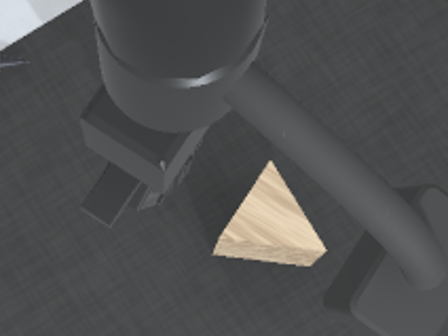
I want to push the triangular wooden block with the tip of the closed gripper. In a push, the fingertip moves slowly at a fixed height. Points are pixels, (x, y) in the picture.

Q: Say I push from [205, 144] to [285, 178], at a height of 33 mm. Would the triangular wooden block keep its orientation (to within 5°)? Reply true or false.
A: false
